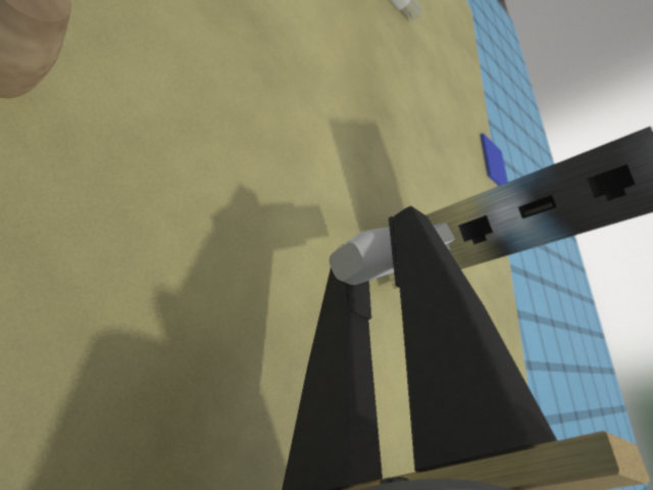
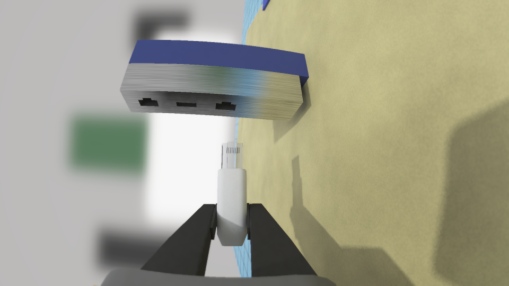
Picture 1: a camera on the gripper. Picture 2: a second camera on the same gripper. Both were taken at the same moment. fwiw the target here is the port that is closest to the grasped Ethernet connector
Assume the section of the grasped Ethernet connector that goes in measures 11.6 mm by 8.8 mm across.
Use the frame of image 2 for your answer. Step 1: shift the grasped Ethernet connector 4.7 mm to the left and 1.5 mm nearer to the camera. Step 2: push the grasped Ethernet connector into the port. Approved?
No. Tilt the grasped Ethernet connector's tail end 2° nearer to the camera, pivoting on its leading end. Turn it 10° clockwise, as seen from its tail end. Then make that move, and slide it straight in.

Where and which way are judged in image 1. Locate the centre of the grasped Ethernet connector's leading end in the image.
[437, 238]

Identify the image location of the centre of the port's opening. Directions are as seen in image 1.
[475, 228]

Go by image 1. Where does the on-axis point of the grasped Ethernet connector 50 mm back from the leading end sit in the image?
[357, 258]

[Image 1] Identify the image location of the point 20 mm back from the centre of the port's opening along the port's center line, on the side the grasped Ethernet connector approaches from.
[454, 236]

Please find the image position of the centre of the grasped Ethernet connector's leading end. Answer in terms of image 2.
[232, 144]

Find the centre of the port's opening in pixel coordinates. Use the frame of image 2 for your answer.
[225, 107]

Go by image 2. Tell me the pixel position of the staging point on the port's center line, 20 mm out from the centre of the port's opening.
[224, 137]

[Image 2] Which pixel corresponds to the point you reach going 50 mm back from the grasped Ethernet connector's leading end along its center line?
[232, 235]

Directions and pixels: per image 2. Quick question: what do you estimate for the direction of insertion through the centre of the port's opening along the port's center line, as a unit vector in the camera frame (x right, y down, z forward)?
[-0.02, -0.93, 0.36]

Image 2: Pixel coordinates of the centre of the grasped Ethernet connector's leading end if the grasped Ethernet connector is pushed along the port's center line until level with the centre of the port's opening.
[233, 108]

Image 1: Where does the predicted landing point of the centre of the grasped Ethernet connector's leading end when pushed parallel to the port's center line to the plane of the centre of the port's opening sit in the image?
[462, 230]
